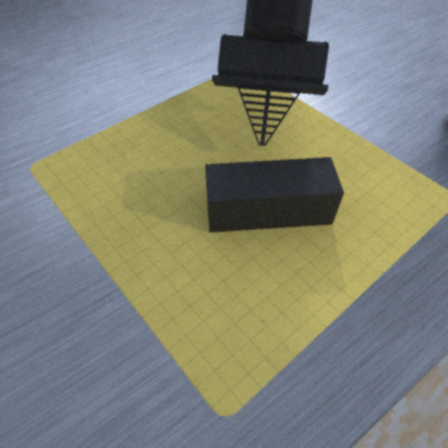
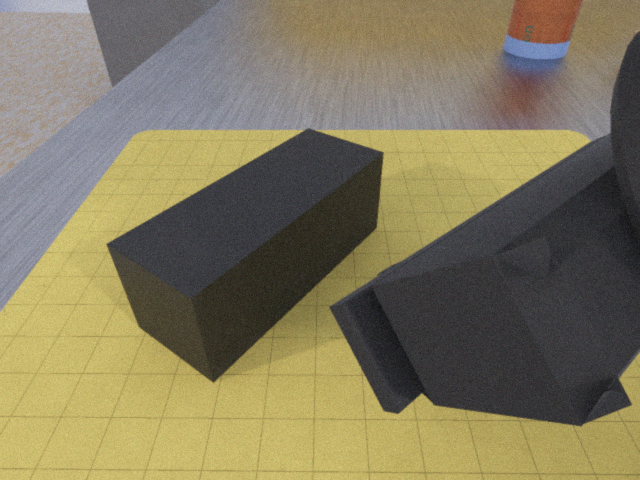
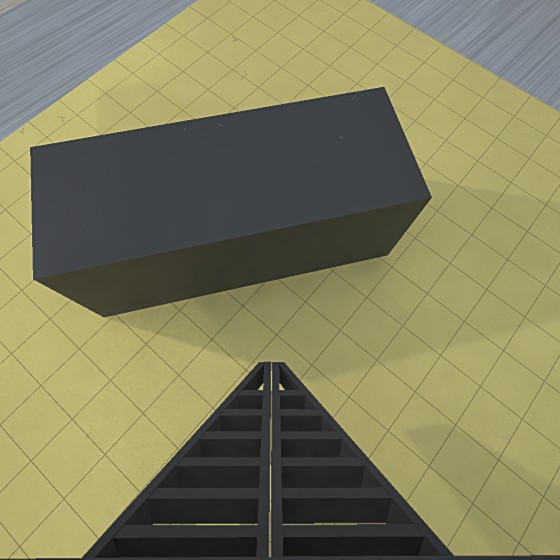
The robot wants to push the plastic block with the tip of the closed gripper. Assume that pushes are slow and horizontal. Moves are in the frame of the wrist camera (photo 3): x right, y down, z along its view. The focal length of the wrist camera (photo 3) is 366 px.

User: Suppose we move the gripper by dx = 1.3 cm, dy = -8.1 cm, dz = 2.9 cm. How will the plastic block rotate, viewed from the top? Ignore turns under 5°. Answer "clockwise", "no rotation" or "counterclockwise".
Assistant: counterclockwise
